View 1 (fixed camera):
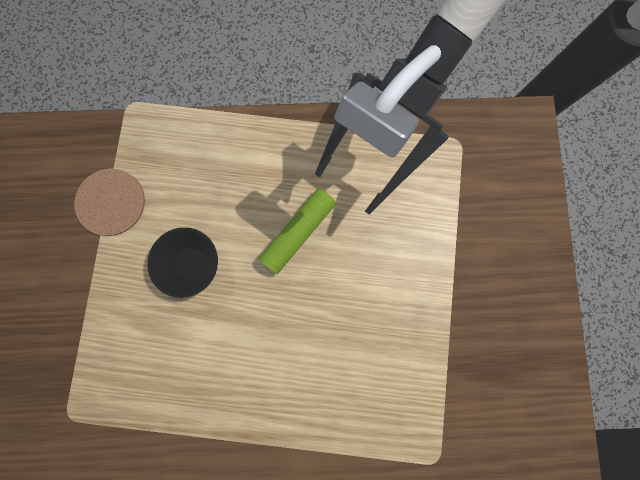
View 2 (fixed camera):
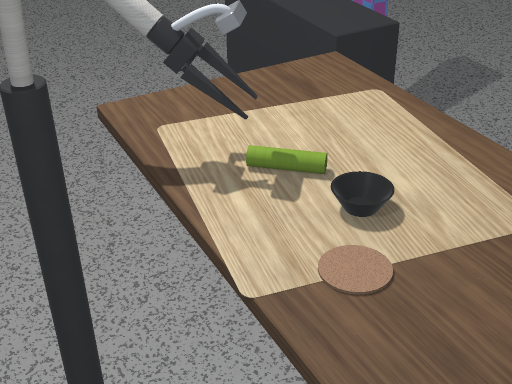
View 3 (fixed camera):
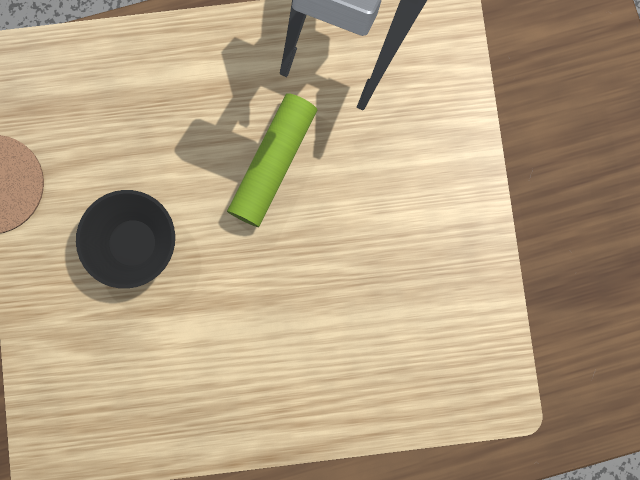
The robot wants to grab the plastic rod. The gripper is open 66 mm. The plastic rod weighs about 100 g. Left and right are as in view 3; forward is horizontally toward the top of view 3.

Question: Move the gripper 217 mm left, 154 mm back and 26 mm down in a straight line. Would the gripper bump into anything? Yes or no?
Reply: No
